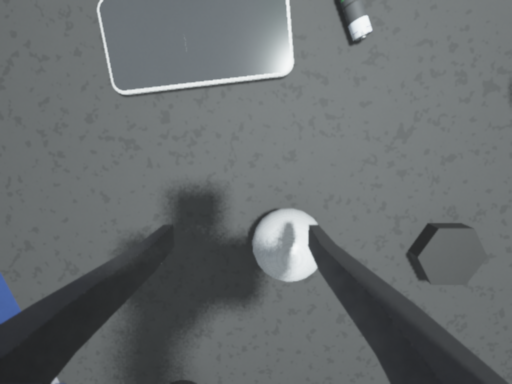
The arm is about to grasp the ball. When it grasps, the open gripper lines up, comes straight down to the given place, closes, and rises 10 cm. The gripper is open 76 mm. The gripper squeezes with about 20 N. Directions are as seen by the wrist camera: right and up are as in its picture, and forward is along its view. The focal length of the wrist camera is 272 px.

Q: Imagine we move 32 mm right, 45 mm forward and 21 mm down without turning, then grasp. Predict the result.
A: It slips out of the fingers as they lift.

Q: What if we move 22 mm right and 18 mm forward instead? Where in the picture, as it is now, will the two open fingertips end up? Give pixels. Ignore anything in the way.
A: (217, 230) and (338, 230)

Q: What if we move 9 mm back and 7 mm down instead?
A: (168, 251) and (311, 251)

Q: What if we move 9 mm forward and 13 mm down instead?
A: (178, 254) and (305, 254)

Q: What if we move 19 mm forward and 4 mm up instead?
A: (182, 225) and (302, 225)
